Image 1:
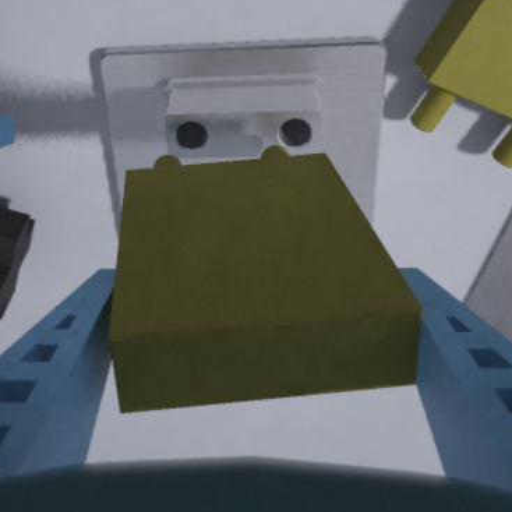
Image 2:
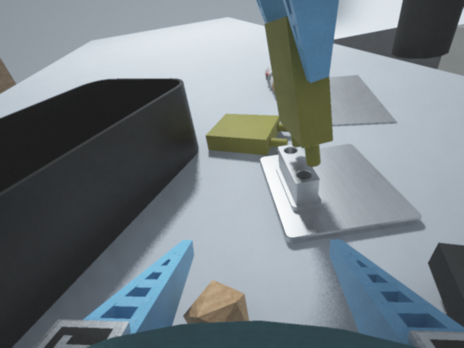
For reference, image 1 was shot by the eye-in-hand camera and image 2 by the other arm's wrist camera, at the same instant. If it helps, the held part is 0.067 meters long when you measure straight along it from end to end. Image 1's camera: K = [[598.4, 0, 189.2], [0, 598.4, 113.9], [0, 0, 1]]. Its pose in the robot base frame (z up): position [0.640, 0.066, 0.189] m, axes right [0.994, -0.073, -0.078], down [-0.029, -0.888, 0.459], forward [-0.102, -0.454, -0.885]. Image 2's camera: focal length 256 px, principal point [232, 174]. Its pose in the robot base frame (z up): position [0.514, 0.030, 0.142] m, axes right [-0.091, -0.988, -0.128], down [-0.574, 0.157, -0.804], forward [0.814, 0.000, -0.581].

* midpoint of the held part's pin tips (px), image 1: [221, 161]
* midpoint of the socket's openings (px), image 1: [242, 135]
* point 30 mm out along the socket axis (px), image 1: [242, 204]
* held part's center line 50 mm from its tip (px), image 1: [250, 289]
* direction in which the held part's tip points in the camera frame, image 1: [-0.05, -0.36, 0.93]
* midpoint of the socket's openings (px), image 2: [296, 161]
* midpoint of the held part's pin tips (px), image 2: [305, 153]
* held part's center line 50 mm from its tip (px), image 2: [294, 57]
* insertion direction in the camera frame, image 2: [0.13, 0.80, 0.58]
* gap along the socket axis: 8.0 mm
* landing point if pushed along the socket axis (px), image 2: [304, 165]
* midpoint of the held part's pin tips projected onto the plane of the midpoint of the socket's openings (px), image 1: [222, 145]

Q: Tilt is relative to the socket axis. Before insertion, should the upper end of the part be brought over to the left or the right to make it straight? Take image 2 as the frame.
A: right

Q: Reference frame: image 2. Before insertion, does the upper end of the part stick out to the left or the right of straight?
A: left

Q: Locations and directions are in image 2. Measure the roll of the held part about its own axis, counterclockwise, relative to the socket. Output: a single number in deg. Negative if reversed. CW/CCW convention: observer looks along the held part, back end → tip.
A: 0

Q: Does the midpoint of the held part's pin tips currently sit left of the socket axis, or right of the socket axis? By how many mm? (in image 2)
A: right, 4.5 mm

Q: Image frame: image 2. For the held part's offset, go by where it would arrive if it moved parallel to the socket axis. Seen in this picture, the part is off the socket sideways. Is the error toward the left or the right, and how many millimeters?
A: Toward the right, 4.5 mm

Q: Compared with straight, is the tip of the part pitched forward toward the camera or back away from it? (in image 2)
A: The tip is pitched forward toward the camera.

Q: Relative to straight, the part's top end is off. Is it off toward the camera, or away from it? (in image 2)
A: away

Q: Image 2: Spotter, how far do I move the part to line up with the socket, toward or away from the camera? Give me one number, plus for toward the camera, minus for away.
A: -4.2 mm
